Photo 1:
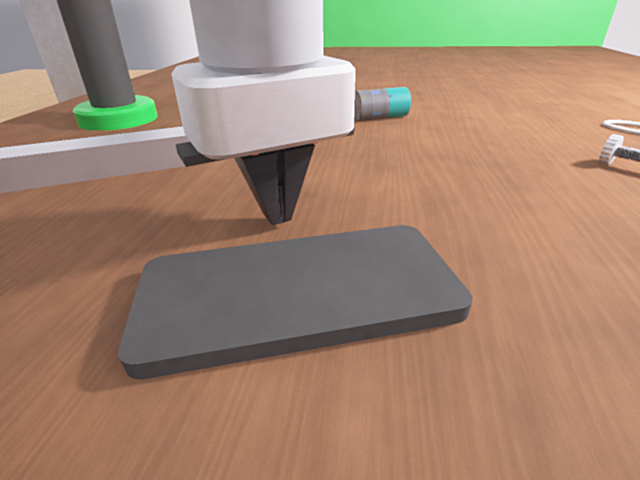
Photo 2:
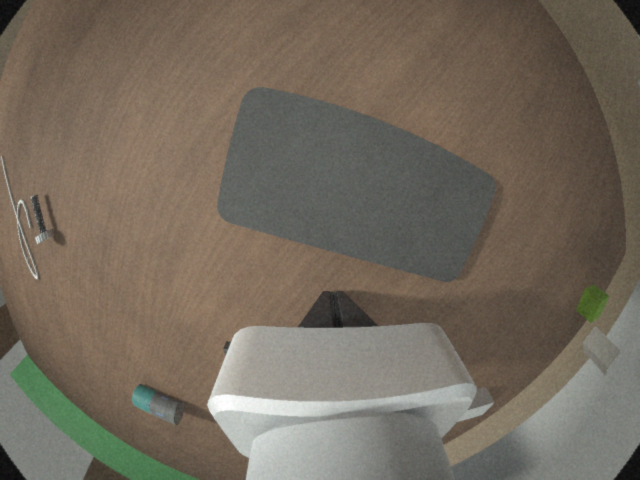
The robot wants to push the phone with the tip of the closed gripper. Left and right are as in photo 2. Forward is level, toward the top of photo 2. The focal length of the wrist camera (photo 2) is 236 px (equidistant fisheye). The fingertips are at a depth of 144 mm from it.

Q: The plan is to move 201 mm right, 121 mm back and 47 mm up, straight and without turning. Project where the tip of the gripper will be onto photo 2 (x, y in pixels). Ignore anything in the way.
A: (518, 398)

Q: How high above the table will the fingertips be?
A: 51 mm

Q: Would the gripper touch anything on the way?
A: No
